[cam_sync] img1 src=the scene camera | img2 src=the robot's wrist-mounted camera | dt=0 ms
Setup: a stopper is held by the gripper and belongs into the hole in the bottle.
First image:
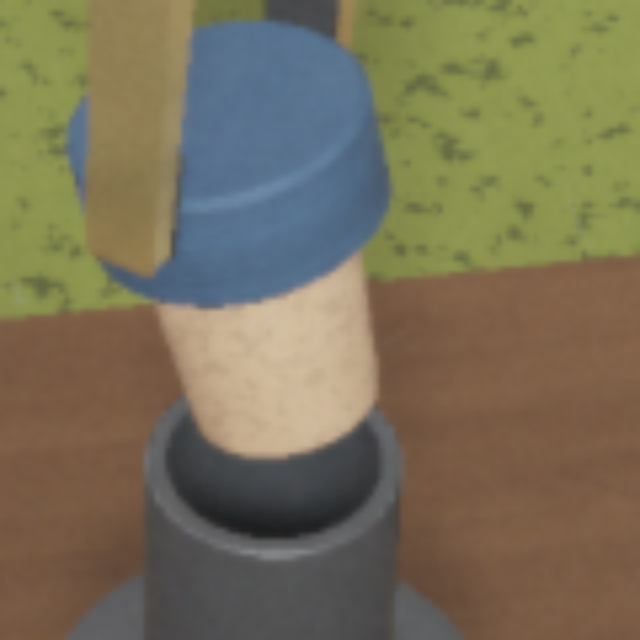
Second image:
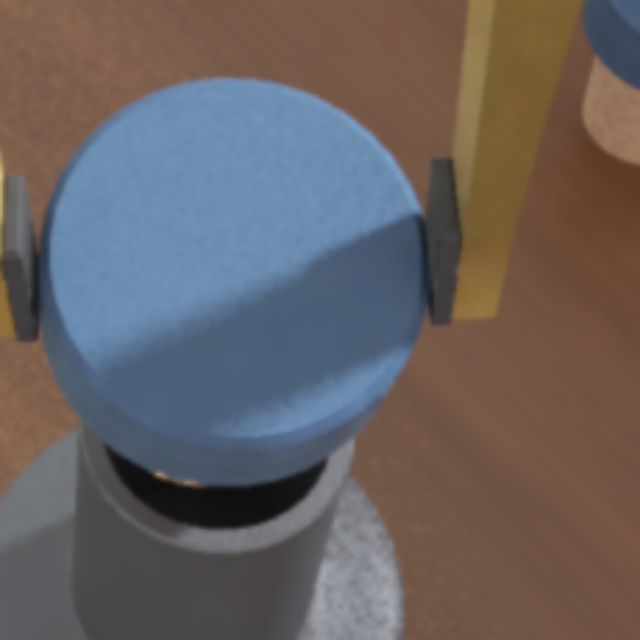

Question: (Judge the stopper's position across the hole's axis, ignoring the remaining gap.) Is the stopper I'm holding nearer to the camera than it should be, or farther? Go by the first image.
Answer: It's farther than it should be.
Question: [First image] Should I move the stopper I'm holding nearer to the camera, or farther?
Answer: I should move it nearer.
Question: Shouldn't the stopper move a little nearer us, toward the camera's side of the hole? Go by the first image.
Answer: Yes
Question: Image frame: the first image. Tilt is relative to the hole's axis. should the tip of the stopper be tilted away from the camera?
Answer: yes
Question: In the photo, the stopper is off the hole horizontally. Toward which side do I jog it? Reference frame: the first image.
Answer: The left side
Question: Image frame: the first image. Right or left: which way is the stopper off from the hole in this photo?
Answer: It's off to the right.
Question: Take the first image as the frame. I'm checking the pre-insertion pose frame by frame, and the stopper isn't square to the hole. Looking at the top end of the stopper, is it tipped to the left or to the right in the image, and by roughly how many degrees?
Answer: To the left, about 12°
